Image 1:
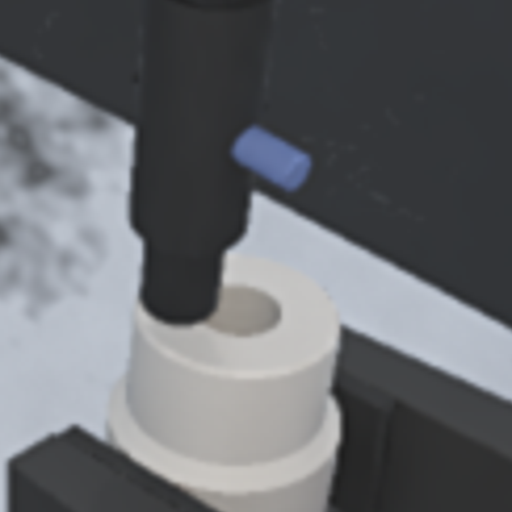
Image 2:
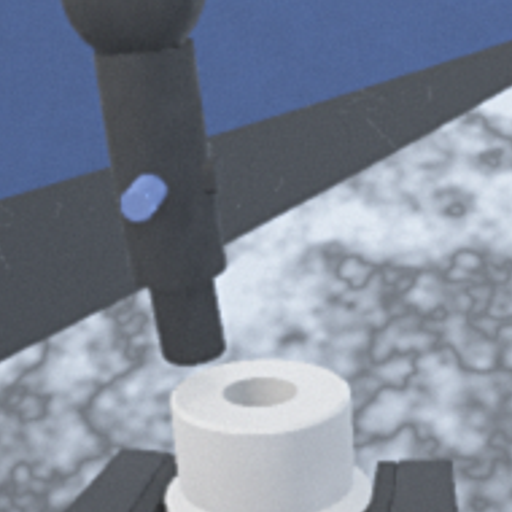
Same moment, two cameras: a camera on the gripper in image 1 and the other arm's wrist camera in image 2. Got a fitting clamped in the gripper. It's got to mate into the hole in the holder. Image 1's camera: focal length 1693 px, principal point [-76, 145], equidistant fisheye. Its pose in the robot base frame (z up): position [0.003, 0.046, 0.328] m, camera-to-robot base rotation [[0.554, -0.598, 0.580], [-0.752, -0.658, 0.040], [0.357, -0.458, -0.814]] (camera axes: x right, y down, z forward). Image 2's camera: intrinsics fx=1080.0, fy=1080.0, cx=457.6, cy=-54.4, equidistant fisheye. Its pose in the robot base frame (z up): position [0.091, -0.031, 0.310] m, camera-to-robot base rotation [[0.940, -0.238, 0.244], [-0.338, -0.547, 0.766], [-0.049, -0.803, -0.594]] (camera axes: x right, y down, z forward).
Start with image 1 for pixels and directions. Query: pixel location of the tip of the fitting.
[178, 300]

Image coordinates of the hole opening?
[238, 309]

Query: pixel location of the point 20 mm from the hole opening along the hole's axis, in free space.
[263, 94]

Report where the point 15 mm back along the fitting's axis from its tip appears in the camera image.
[195, 148]

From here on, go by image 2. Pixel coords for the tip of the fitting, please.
[194, 352]

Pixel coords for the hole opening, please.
[260, 391]

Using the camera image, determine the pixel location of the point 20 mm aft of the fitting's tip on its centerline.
[158, 152]

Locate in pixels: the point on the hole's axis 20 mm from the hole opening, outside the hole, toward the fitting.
[246, 187]

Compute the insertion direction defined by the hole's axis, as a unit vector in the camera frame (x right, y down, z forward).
[0.02, 1.00, 0.01]

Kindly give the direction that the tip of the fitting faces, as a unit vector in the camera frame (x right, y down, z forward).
[0.10, 0.99, 0.09]

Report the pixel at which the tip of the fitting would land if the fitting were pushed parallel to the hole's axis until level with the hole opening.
[197, 384]

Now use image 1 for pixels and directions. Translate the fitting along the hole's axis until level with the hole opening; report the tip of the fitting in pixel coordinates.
[175, 334]

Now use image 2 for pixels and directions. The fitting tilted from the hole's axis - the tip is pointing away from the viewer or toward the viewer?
away

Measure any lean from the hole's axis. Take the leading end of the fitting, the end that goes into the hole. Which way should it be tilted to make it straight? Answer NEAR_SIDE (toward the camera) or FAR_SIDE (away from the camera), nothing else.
NEAR_SIDE

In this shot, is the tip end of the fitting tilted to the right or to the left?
It's tilted to the right.

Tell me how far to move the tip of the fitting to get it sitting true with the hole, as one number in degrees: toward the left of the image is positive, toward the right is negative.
5.5°

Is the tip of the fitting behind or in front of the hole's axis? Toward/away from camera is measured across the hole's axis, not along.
behind

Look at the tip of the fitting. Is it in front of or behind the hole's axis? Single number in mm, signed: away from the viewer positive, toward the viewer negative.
+2.6

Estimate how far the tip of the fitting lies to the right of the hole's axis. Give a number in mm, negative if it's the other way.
-5.9
